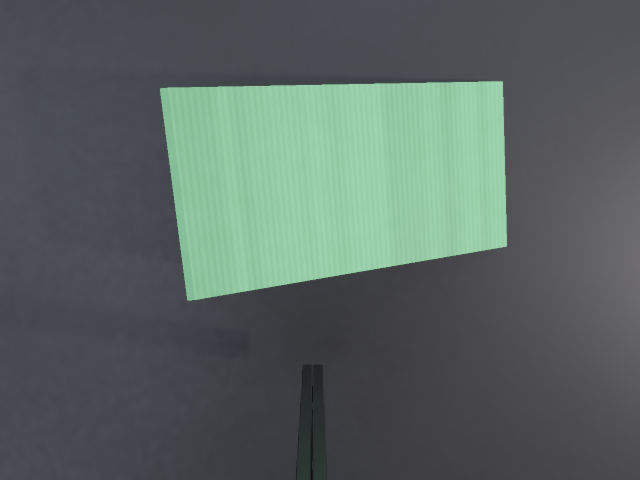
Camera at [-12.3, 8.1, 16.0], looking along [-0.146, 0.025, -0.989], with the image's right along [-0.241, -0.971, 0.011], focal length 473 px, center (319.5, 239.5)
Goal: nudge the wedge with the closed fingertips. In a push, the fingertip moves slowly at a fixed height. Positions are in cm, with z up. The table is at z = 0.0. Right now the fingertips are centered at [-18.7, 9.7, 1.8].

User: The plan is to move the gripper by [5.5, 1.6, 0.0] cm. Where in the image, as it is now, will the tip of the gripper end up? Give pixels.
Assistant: [217, 223]

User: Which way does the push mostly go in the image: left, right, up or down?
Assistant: up

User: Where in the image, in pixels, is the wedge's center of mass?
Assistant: [312, 183]

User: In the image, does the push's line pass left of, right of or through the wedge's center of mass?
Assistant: Left of it

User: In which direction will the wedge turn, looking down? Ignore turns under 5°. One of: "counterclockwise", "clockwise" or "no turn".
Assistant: clockwise

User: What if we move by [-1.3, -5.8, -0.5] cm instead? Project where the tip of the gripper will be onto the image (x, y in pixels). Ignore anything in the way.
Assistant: [492, 366]

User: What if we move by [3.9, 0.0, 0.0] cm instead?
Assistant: [281, 260]

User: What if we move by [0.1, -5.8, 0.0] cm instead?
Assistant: [491, 333]

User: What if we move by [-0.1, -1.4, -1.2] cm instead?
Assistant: [354, 357]
